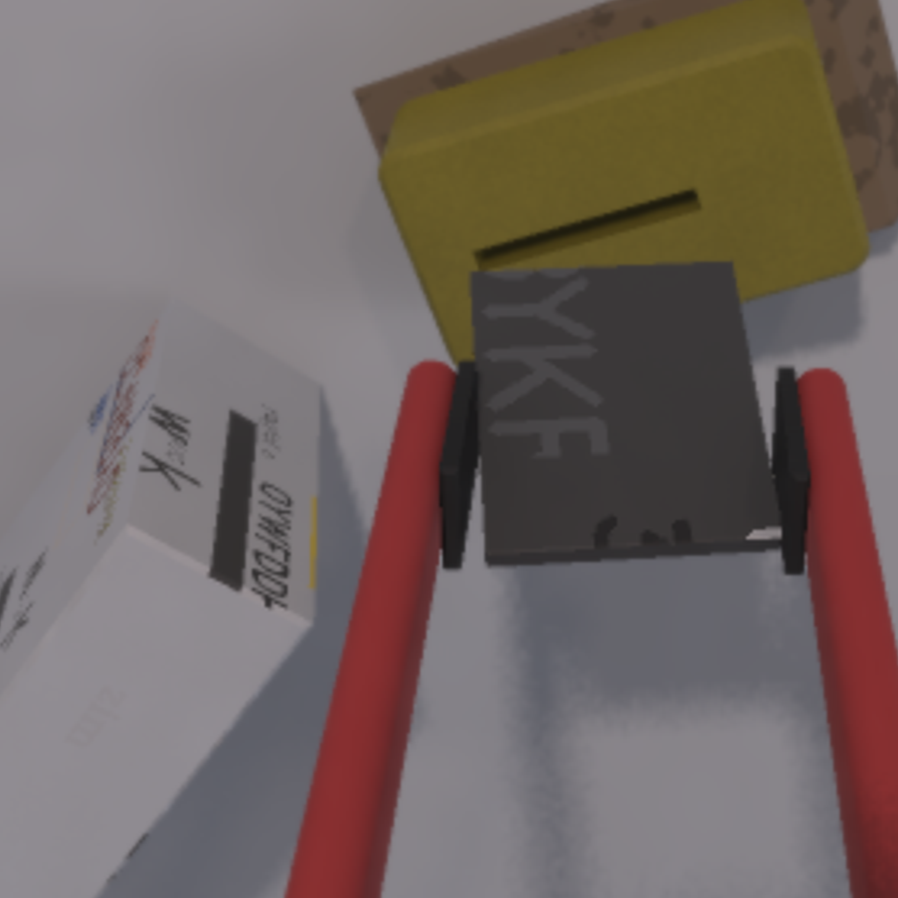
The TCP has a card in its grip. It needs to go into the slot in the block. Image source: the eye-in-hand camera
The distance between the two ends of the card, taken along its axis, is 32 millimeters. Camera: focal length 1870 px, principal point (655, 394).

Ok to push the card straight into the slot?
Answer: Not yet. Swing the card's rear end 7° left and 19° toward the camera, pivoting on its leading end. Twist it 18° counterclockwise, as seen from its rear end. Shift the card 1.7 mm left and 6.7 mm away from the camera. Then push it straight in.
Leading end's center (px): (601, 272)
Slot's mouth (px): (586, 230)
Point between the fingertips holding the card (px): (626, 410)
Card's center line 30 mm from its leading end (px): (632, 533)
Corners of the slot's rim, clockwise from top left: (472, 251), (695, 188), (702, 209), (480, 272)
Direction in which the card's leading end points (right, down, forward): [-0.10, -0.74, 0.66]
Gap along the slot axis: 24.3 mm
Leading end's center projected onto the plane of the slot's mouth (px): (606, 172)
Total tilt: 20°
